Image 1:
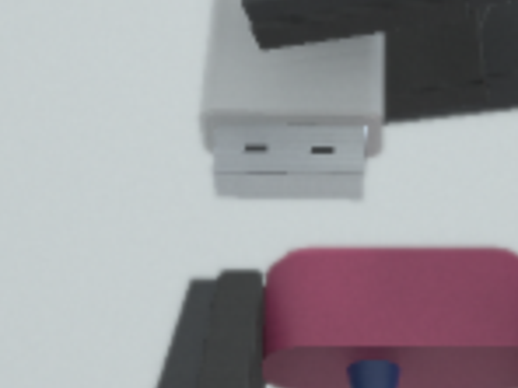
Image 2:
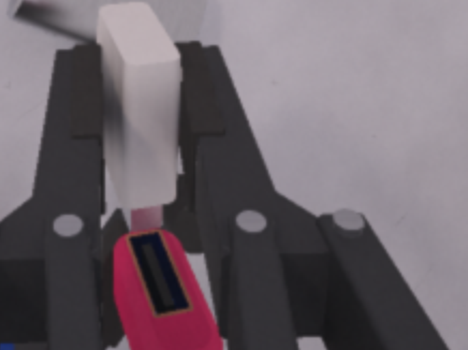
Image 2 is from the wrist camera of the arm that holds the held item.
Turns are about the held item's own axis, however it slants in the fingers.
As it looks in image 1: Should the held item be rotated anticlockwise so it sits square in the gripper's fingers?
yes
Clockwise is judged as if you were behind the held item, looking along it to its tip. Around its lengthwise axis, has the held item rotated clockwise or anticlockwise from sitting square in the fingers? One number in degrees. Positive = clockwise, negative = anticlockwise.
-13
